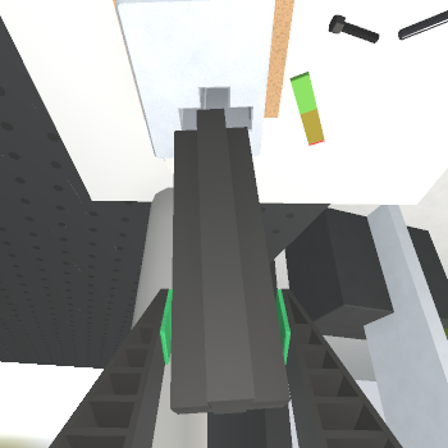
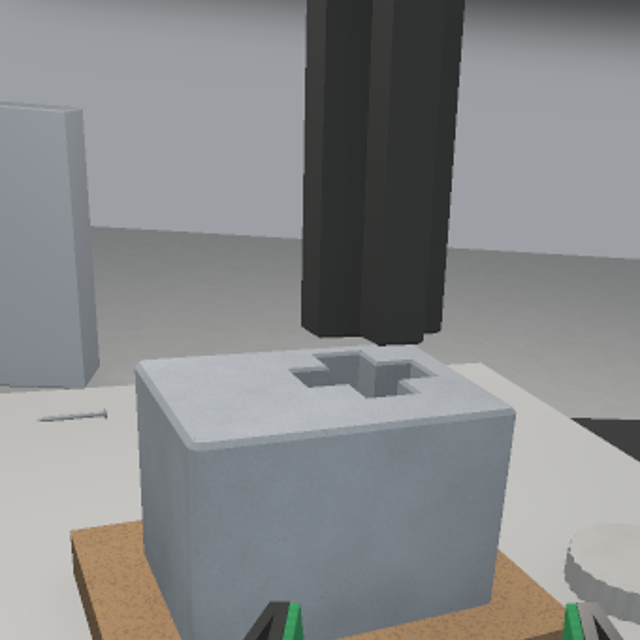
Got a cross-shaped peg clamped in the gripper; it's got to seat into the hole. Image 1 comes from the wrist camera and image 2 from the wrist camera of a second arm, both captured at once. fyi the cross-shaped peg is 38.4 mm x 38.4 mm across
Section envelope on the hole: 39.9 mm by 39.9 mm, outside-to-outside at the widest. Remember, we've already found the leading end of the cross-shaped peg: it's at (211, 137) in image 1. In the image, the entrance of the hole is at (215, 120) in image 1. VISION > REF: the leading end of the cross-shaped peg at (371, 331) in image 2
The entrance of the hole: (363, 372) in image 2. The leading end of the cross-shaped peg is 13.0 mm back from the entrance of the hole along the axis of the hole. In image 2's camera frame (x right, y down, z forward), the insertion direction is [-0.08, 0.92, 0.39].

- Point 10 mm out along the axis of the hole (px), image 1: (214, 132)
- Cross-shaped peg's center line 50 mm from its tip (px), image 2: (379, 149)
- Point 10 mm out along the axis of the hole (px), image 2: (365, 340)
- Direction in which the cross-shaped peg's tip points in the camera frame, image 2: [-0.06, 0.94, 0.33]
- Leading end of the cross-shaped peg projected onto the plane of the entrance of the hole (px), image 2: (369, 374)
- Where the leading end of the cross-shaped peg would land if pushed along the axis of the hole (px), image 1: (211, 121)

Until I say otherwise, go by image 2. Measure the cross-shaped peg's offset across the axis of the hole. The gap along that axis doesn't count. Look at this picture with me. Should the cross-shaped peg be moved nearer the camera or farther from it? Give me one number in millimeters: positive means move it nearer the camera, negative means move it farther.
-1.3 mm

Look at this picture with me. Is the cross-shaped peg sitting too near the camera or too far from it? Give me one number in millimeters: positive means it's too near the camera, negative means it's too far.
+1.3 mm

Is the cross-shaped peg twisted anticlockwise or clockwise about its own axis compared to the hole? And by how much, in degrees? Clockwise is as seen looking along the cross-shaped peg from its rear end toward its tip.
Clockwise, 1°

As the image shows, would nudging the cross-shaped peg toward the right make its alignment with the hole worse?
Yes

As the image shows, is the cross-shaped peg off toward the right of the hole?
Yes

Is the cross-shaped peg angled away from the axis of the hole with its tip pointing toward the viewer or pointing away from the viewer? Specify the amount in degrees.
Toward, 4°

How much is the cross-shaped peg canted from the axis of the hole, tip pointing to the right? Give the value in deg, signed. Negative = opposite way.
1

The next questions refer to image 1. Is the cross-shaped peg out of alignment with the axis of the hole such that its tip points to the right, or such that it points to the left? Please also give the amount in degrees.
Left, 4°
